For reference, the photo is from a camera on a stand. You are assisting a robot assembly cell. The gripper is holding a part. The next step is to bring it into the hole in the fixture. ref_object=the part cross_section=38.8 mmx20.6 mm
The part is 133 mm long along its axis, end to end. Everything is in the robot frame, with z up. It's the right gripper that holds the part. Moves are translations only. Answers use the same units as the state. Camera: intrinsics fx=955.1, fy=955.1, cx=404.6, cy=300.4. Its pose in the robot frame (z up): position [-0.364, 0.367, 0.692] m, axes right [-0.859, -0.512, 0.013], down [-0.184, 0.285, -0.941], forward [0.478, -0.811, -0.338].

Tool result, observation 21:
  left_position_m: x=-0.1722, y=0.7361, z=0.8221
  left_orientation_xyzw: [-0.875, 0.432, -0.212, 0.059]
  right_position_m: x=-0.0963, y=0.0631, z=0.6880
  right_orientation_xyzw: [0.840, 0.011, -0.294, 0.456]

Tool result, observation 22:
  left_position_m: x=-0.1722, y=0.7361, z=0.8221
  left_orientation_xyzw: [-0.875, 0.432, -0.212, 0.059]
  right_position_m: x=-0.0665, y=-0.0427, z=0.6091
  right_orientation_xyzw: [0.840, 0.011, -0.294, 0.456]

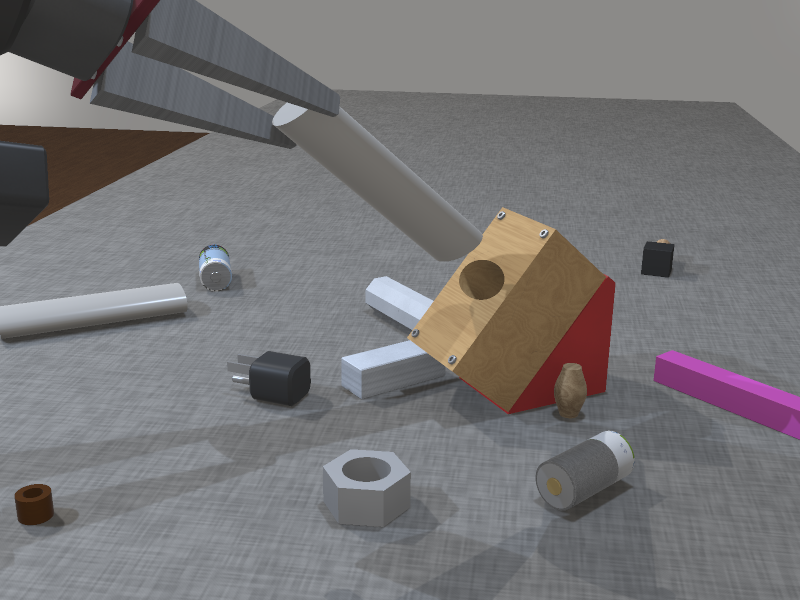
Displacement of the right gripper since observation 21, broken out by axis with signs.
x=0.0298, y=-0.1058, z=-0.0789
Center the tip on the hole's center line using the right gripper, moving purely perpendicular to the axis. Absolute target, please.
x=-0.0665, y=-0.0375, z=0.6040
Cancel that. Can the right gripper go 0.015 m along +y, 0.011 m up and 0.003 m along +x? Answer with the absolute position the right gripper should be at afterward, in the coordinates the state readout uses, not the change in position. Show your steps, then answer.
Now at x=-0.0665, y=-0.0427, z=0.6091
Move by x=0.0030, y=0.0150, z=0.0110
x: -0.0665 + 0.0030 = -0.0635
y: -0.0427 + 0.0150 = -0.0277
z: 0.6091 + 0.0110 = 0.6201
=> x=-0.0635, y=-0.0277, z=0.6201
